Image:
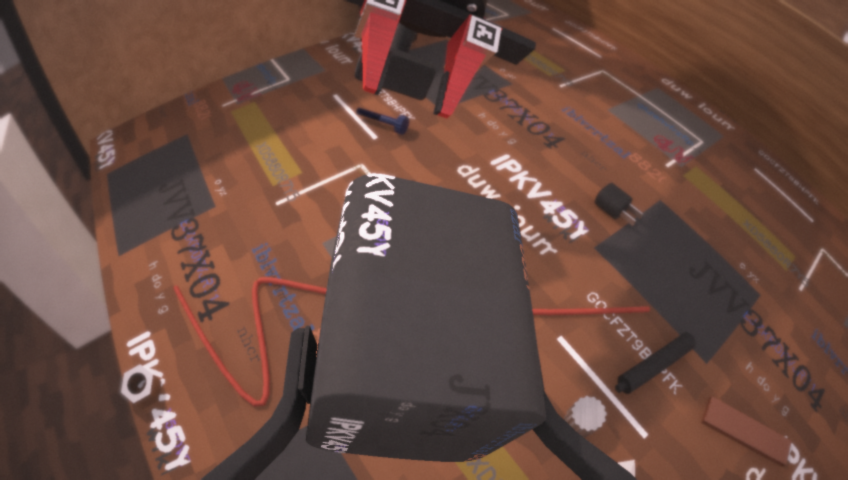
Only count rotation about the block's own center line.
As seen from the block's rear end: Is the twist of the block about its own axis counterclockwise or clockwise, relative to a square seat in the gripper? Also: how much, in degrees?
Clockwise, 15.6°

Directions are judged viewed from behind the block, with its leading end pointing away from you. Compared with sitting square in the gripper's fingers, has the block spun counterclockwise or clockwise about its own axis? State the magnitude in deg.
Clockwise, 15.6°
